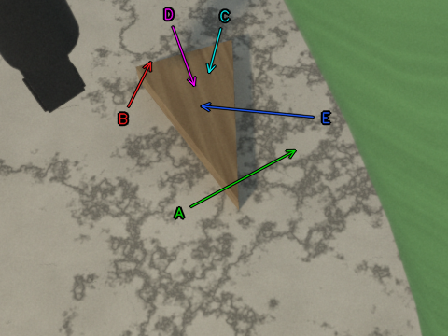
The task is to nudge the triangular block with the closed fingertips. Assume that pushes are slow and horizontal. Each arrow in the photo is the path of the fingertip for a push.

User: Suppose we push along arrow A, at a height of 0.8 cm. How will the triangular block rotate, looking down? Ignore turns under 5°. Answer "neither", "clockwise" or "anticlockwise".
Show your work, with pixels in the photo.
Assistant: The push goes from (190, 206) to (294, 150).
In the photo, it goes mostly right.
The center of mass is at (202, 105).
The push's line passes below the center of mass.
Pushing right, below the center of mass, turns it counterclockwise.
Answer: anticlockwise
